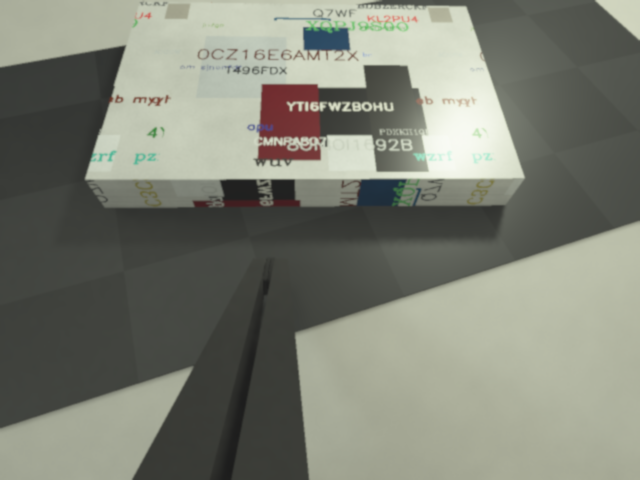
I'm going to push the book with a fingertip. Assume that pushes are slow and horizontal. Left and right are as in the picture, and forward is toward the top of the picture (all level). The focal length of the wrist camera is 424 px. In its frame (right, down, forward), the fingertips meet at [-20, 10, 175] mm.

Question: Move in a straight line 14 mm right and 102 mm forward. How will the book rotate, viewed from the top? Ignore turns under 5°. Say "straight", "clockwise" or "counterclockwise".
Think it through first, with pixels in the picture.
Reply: The push goes from [271, 264] to [307, 93].
In the picture, it goes mostly up.
The center of mass is at [307, 94].
The push's line passes through the center of mass.
Pushing up, through the center of mass, slides it with almost no turn.
Answer: straight

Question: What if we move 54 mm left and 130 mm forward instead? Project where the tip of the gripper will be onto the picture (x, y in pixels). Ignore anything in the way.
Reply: [188, 55]

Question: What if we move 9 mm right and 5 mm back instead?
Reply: [291, 276]

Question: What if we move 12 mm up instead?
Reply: [269, 251]
